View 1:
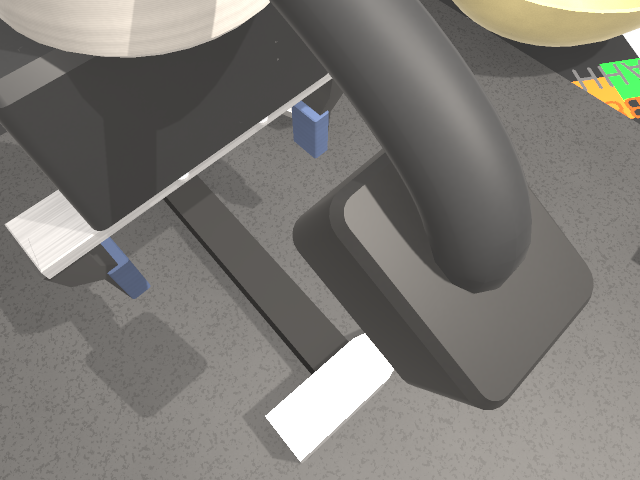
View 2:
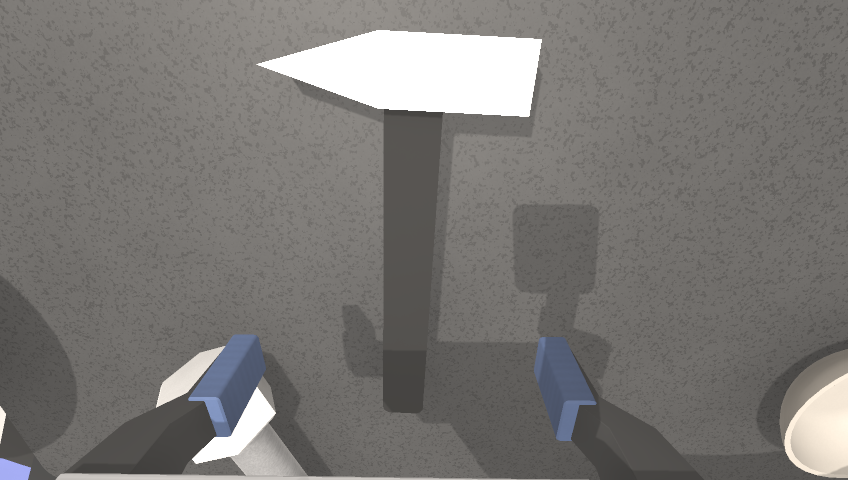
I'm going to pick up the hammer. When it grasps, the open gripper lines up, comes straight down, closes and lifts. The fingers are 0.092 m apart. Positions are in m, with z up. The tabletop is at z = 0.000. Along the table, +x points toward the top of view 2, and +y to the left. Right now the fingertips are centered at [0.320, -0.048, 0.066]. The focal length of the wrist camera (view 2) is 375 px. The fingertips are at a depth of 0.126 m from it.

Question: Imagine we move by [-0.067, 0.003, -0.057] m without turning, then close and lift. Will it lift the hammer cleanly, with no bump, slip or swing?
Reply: No.
